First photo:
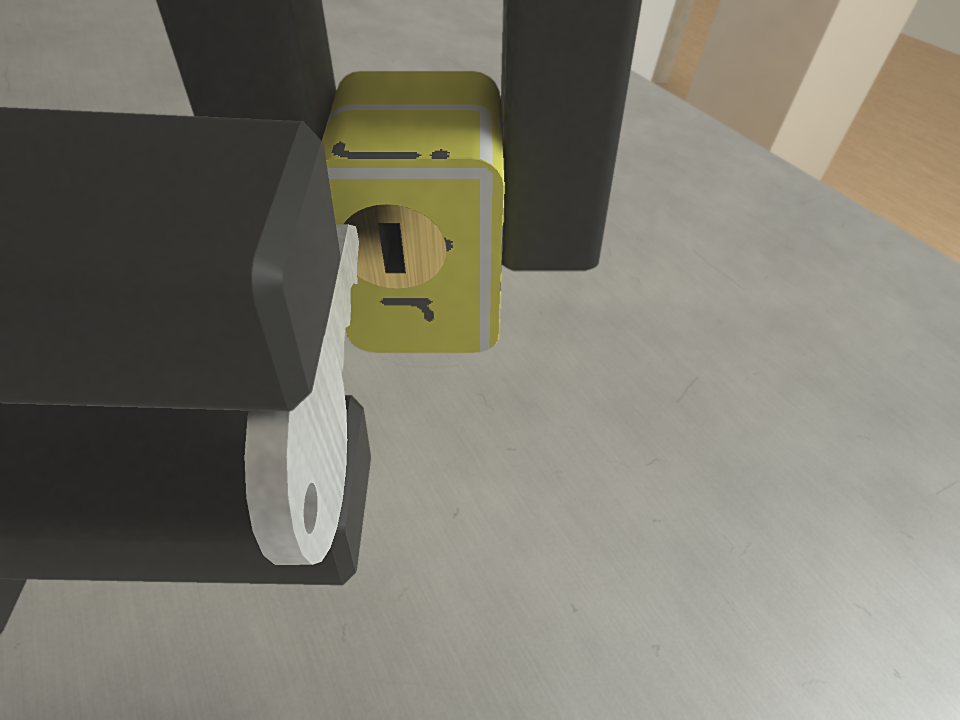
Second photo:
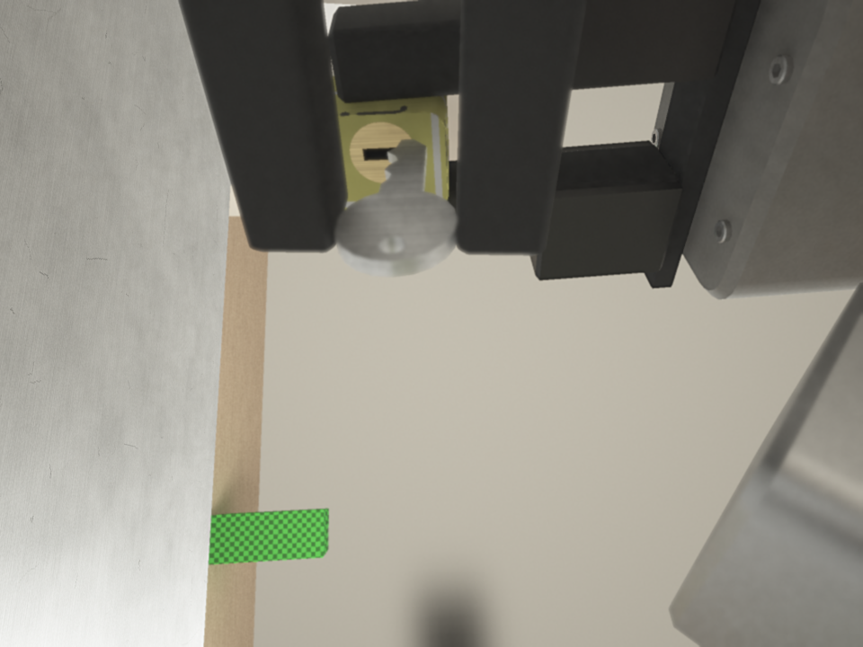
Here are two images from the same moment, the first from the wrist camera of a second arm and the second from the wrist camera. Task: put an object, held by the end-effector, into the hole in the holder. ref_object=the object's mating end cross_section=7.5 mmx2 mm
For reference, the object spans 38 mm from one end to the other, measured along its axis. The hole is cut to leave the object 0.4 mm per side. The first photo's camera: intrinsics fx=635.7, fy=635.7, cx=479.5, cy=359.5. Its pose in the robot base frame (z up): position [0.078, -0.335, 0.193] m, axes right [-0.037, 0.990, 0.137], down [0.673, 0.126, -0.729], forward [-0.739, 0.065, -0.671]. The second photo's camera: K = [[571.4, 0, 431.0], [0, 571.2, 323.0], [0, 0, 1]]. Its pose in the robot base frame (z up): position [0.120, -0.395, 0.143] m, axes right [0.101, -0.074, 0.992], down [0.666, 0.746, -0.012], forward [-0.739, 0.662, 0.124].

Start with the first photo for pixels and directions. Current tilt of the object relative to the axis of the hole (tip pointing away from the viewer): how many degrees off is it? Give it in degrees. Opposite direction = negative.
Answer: 0
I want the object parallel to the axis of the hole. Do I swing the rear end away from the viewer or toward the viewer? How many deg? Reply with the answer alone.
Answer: 0°
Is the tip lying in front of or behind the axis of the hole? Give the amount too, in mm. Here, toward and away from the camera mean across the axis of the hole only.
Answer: 4.4 mm in front
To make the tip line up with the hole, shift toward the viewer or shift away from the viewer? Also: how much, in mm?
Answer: 4.4 mm away
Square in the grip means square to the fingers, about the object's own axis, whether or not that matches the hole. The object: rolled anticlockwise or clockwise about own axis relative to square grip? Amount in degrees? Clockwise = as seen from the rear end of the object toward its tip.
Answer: 4° anticlockwise
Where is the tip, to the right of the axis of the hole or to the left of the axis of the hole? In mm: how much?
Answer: 5.3 mm left
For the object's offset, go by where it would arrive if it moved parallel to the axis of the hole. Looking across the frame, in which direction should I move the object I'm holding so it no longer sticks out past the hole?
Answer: To the right.
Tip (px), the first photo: (348, 234)
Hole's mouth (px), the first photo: (392, 248)
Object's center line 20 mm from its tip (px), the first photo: (320, 371)
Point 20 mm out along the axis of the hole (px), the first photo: (375, 373)
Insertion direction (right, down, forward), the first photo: [0.00, -0.77, 0.64]
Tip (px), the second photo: (407, 144)
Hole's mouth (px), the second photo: (383, 153)
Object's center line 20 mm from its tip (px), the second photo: (400, 201)
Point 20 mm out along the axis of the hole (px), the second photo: (372, 208)
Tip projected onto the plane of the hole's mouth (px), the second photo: (409, 134)
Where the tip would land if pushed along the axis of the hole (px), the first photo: (353, 211)
